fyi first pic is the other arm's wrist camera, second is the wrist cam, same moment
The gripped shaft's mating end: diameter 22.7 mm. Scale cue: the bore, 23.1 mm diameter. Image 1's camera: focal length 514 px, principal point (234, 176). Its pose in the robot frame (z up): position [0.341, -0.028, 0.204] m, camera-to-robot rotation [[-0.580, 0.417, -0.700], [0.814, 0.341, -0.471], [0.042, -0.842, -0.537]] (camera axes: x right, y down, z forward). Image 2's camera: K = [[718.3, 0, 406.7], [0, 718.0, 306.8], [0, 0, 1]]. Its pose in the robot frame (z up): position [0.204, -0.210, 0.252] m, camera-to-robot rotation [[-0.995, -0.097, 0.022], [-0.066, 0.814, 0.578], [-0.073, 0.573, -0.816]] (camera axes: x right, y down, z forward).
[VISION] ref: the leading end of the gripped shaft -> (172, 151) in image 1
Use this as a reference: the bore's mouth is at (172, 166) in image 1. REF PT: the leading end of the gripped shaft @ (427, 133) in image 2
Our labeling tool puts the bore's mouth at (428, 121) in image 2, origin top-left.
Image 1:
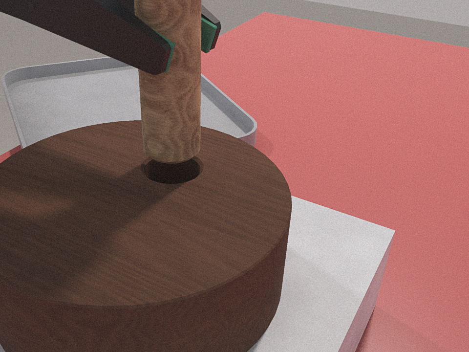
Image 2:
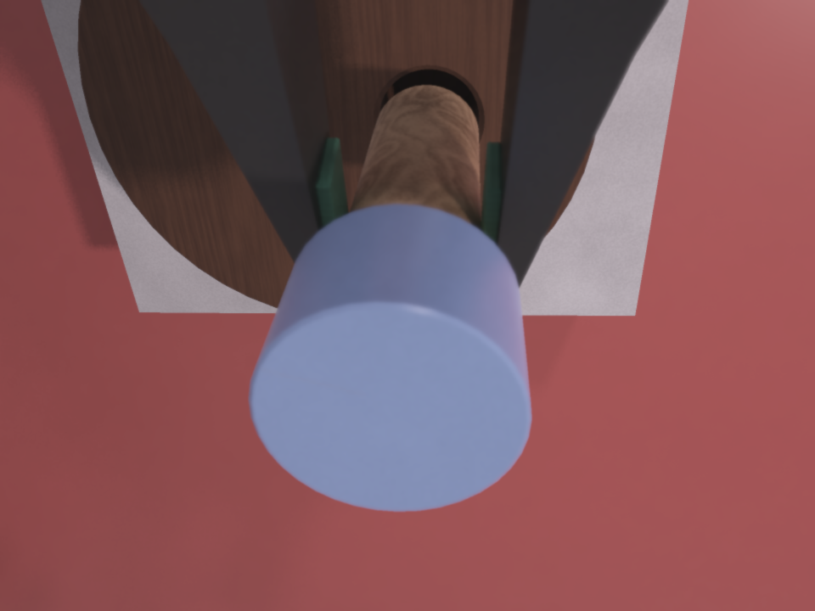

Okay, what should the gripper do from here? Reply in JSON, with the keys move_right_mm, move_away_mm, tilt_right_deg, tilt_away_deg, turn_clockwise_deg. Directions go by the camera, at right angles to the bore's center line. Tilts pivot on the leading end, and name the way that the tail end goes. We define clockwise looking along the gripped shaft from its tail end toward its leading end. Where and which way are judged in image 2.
{"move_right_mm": 0.0, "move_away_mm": 0.0, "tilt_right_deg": 0, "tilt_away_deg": 0, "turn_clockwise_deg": 0}
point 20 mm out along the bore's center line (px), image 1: (171, 122)
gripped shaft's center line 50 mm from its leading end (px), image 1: (168, 27)
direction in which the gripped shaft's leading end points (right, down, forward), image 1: [-0.04, 0.84, 0.54]
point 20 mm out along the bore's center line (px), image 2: (423, 156)
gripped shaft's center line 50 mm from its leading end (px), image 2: (411, 247)
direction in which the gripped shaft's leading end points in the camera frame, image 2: [0.07, -0.57, 0.82]
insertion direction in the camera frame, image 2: [0.07, -0.57, 0.82]
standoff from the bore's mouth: 7.1 mm
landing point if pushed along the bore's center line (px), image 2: (428, 121)
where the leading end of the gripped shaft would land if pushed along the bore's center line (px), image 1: (172, 166)
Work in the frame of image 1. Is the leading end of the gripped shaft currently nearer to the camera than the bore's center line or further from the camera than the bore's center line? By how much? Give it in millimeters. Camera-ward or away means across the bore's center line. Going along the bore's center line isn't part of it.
0.0 mm
